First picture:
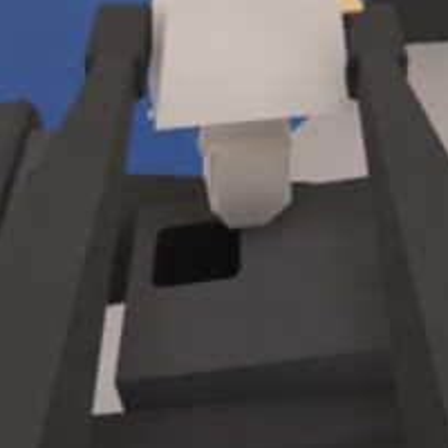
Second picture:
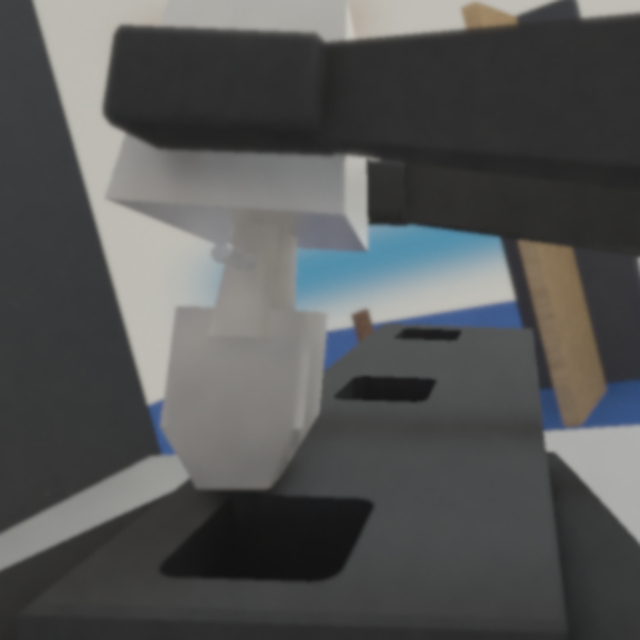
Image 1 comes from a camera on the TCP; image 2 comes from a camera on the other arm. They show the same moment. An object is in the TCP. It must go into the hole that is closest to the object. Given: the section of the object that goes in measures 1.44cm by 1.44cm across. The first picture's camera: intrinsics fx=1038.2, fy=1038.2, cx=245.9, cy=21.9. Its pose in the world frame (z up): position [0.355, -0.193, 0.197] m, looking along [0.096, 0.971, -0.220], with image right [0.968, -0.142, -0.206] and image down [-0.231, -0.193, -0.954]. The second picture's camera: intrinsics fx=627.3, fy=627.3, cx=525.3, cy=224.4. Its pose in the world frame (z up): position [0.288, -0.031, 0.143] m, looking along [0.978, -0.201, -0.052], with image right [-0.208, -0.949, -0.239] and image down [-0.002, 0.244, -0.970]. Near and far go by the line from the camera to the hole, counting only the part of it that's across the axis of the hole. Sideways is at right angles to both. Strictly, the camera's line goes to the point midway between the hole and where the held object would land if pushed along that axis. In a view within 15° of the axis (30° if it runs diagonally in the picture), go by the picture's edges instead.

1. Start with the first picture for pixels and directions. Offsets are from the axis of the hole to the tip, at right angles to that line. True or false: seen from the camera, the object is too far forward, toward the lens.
False

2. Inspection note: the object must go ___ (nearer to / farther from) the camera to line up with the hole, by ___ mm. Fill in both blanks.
Nearer to, 6 mm

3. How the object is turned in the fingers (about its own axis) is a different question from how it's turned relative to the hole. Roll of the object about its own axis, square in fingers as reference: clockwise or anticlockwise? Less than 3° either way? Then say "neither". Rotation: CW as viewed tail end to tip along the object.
Anticlockwise

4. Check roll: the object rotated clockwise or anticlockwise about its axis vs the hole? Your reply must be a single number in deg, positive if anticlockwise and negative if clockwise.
+9

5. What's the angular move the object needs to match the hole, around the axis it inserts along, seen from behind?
9 degrees clockwise

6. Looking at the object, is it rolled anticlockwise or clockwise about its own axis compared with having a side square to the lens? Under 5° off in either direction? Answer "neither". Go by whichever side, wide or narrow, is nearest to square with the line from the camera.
Anticlockwise

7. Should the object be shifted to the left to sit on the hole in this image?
Yes

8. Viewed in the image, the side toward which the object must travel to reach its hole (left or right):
Left
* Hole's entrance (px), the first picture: (197, 251)
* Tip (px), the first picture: (245, 213)
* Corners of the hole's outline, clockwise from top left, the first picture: (156, 228), (241, 216), (240, 277), (150, 289)
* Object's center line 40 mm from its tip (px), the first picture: (245, 30)
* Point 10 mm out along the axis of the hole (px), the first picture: (185, 210)
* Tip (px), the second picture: (241, 480)
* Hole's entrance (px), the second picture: (278, 532)
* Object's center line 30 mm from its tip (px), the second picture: (268, 222)
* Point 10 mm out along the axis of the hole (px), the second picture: (281, 433)
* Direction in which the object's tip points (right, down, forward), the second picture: [-0.04, 0.99, -0.16]
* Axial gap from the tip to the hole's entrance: 1 mm
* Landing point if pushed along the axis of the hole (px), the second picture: (240, 489)
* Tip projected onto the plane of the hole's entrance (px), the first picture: (246, 217)

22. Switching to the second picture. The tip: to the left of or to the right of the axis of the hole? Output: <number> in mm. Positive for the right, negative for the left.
-4

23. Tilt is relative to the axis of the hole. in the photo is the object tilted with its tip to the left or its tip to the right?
left

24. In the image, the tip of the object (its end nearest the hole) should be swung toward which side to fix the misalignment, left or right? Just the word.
right
